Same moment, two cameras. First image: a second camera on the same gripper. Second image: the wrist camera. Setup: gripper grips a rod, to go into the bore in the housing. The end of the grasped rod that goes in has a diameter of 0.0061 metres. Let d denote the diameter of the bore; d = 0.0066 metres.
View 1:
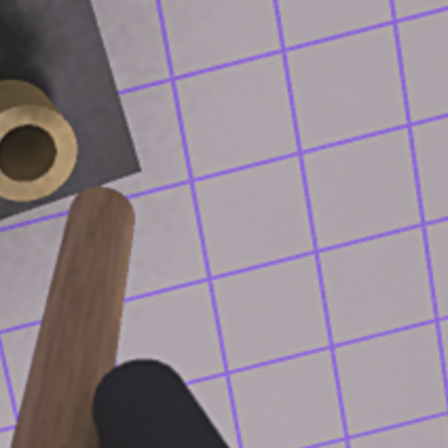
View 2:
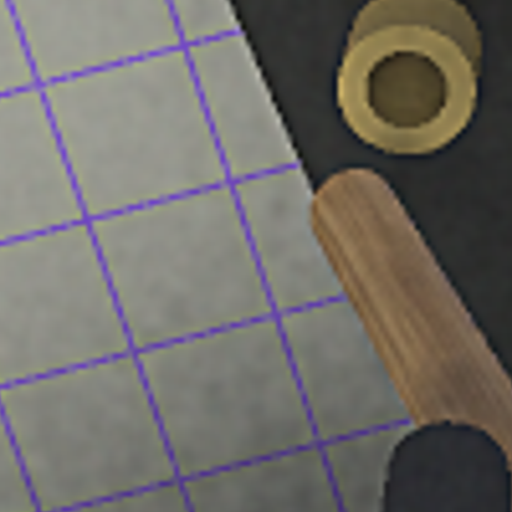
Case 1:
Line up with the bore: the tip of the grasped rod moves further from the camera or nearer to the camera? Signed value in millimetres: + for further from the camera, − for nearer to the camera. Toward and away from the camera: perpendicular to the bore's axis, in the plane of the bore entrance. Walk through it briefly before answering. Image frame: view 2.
View 2: tip at [351, 210], bore at [406, 89]
View 1: tip at [101, 217], bore at [26, 153]
Let g be the gap along the axis, d the offset away from view 2's camera, and s the offset to the right in view 2
s ≈ -2.2 mm
In view 2 it looks 8.9 mm out along the axis: 0.39 g + 0.92 d + 0.01 s = 8.9
In view 1 it looks 8.8 mm out along the axis: 0.41 g - 0.6 d - 0.68 s = 8.8
Solving: g = 19.8 mm, d = 1.3 mm
Final answer: -1.3

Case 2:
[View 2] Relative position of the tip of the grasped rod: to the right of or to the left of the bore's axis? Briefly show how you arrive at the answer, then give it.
Tip at [351, 210], bore at [406, 89]
Gap along the axis ≈ 19.7 mm
Pushed straight in, it lands at [376, 100]
Its miss has a component of 27.3 px to the left
Scale that way ≈ 12.7 px/mm
Offset = 27.3 / 12.7 = 2.1 mm
Final answer: left

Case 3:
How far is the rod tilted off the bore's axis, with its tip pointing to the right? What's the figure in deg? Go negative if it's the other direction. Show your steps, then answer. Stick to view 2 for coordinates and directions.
Tip at [351, 210]
20 mm back along its center line: [429, 345]
If it were straight, that would be at [319, 352]
The difference has a component of 106.6 px to the right
At about 16.08 px/mm, that's 106.6 / 16.08 = 6.6 mm
Its tail end leans asin(6.6 / 20) = 19° that way, so its tip points to the left
Final answer: -19
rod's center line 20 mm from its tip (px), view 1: [85, 301]
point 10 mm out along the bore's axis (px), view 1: [49, 187]
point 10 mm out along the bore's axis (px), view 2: [396, 142]
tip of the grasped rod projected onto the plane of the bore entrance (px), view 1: [49, 145]

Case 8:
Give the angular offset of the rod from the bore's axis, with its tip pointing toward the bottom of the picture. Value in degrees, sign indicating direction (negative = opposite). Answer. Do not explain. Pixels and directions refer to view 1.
1
